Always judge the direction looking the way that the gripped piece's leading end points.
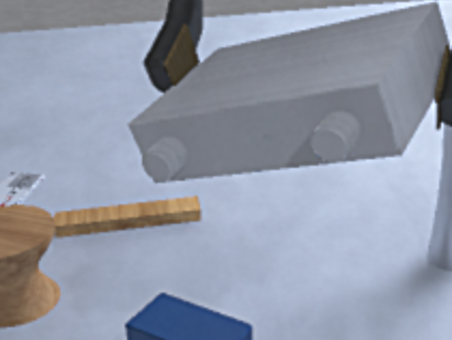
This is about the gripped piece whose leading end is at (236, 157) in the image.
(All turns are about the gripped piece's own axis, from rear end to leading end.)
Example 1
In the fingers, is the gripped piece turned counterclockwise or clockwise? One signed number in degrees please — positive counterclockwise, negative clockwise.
-18
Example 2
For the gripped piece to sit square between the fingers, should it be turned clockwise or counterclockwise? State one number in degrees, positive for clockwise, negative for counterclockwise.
-18
